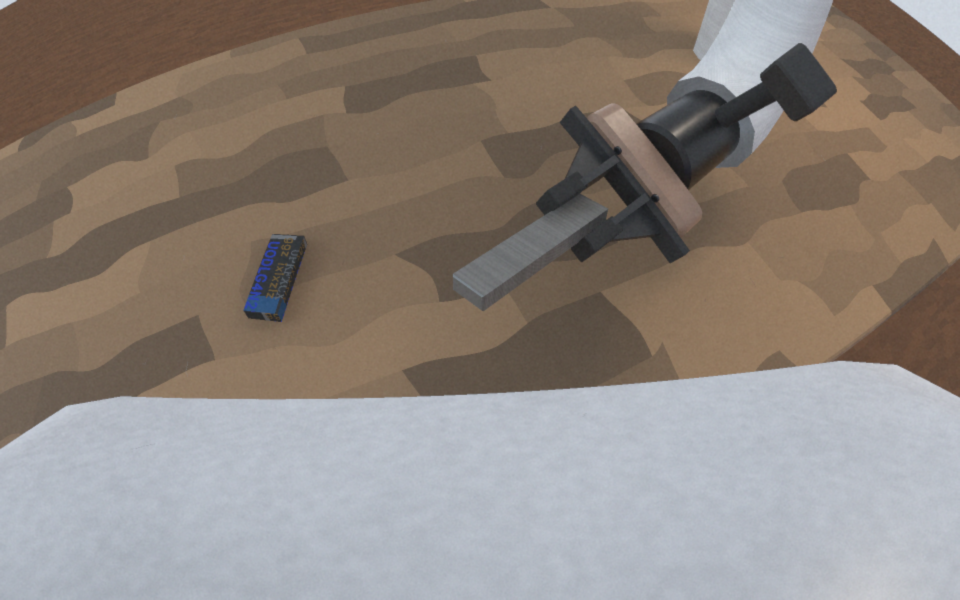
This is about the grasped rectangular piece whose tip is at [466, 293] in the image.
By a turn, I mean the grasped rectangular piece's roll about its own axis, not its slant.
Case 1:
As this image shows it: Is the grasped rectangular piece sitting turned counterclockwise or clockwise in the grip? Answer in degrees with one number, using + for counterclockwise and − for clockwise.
31
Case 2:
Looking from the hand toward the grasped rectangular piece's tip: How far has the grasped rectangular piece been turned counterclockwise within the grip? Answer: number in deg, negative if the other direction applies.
-31
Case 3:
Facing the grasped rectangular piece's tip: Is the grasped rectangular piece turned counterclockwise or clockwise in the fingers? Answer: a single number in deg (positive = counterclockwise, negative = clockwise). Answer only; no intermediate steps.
31
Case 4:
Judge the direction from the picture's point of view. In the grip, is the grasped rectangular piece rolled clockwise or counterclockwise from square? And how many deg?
31° counterclockwise
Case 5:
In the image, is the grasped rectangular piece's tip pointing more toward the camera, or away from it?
toward
